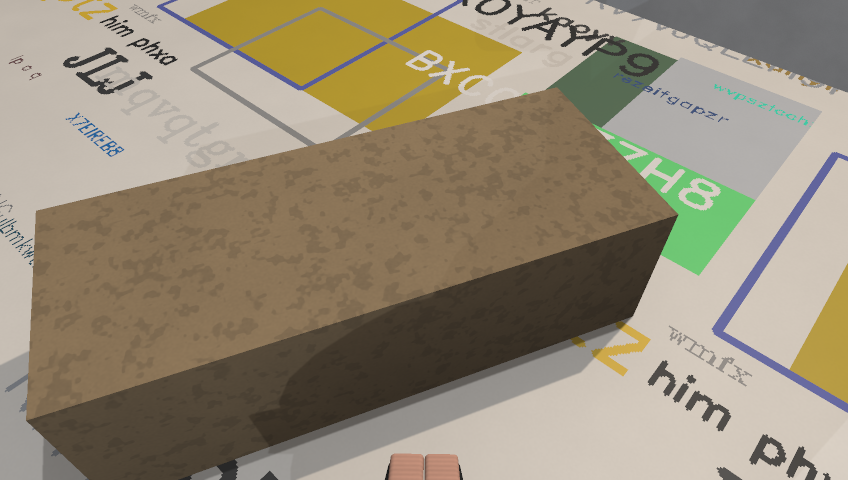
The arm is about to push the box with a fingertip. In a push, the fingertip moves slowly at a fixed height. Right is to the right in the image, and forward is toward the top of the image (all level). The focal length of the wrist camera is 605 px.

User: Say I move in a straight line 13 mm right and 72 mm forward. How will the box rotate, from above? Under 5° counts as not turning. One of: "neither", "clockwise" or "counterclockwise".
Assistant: counterclockwise
